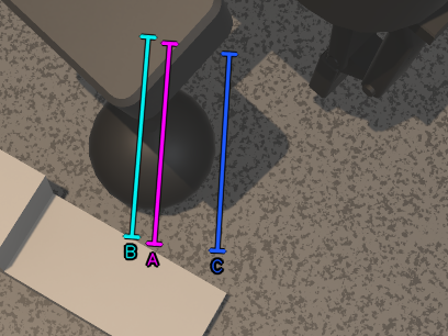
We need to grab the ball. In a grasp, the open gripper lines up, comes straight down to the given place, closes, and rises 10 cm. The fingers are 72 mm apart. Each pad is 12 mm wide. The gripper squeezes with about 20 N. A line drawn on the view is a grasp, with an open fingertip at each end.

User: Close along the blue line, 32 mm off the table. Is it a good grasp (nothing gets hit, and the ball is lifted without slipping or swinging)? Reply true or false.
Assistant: false
